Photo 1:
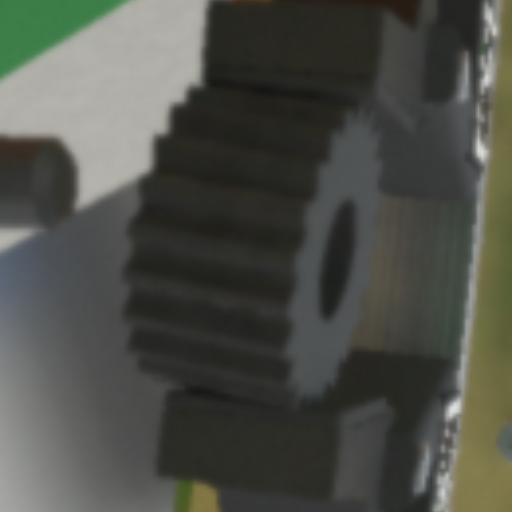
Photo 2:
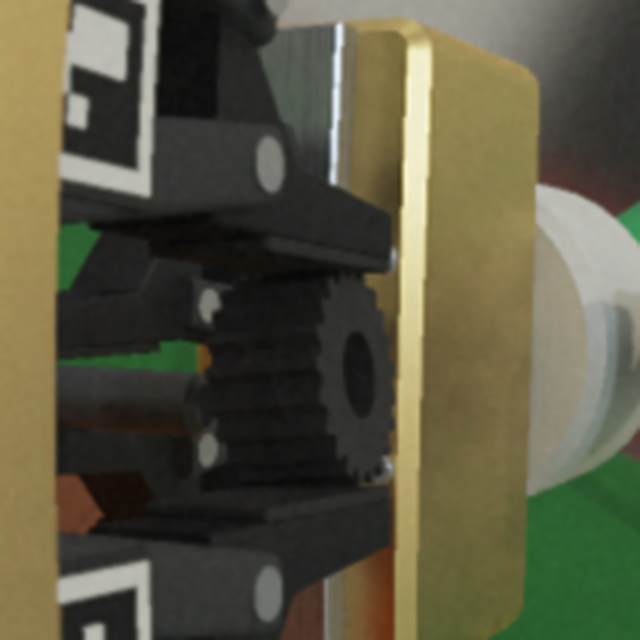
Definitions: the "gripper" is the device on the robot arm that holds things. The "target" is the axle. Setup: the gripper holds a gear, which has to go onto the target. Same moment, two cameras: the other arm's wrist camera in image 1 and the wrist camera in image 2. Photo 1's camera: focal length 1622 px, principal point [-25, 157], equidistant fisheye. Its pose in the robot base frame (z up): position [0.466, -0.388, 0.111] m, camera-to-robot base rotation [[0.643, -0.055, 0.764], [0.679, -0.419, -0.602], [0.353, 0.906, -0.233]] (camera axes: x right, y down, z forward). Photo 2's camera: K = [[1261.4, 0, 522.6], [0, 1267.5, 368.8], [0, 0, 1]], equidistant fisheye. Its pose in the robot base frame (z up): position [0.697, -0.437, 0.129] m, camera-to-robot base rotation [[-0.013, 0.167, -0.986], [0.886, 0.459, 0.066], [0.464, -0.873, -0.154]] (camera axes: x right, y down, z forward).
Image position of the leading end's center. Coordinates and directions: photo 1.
[183, 229]
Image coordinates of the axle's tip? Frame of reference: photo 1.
[65, 184]
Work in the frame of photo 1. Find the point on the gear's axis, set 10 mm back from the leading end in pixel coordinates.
[310, 254]
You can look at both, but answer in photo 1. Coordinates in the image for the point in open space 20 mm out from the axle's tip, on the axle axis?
[326, 193]
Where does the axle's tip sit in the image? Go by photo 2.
[205, 405]
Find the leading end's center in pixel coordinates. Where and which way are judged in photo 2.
[254, 384]
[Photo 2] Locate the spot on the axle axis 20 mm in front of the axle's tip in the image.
[372, 415]
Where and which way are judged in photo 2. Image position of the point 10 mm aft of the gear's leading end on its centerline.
[340, 376]
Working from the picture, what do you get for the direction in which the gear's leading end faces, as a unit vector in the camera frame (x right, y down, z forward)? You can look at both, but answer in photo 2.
[-0.97, 0.09, 0.23]
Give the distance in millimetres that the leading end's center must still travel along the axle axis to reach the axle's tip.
8.0 mm
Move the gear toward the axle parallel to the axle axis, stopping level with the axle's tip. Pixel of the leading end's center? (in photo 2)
[189, 380]
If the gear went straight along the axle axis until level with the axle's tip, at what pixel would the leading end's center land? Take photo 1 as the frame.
[86, 225]
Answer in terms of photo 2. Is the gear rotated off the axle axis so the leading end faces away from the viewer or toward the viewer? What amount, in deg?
away, 1°
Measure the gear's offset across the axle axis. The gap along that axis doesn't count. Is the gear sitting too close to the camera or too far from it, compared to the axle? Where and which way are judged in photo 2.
Too close
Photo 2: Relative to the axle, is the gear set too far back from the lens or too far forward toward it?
Too far forward toward the lens, 4.3 mm.
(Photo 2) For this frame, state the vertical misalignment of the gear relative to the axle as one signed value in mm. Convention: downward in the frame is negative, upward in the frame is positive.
+2.6 mm
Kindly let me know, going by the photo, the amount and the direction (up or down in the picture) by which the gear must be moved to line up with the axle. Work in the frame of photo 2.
Down, 2.6 mm
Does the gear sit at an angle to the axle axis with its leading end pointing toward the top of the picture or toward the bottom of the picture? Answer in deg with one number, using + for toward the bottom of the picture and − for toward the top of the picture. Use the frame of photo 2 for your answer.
8
